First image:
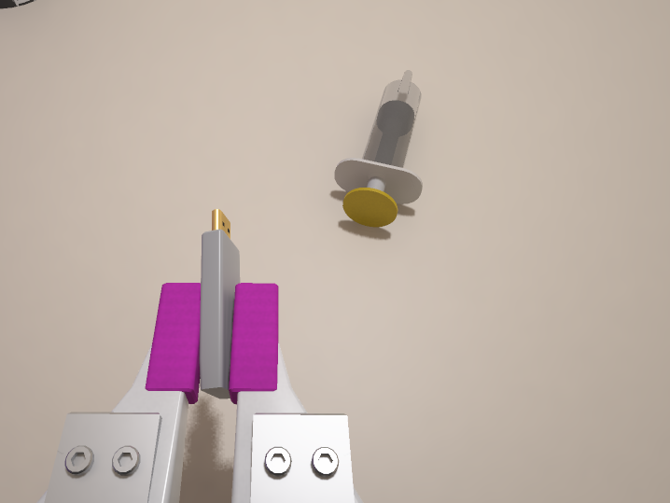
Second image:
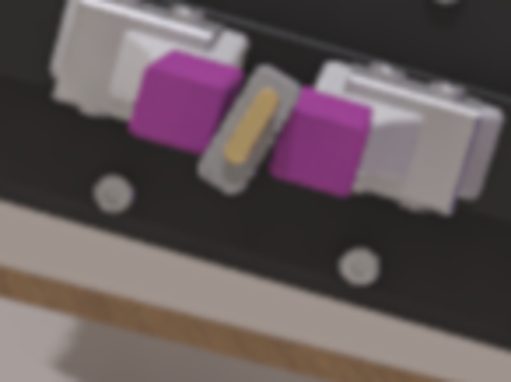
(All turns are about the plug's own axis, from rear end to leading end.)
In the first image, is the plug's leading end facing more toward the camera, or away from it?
Away
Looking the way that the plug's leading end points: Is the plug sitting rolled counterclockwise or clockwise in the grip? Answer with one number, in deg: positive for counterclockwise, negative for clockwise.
15.4
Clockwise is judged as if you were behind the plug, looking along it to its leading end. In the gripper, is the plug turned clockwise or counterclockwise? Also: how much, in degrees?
Counterclockwise, 15.4 deg
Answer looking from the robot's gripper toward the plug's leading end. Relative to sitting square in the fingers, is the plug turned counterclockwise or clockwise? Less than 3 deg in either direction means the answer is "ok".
Counterclockwise
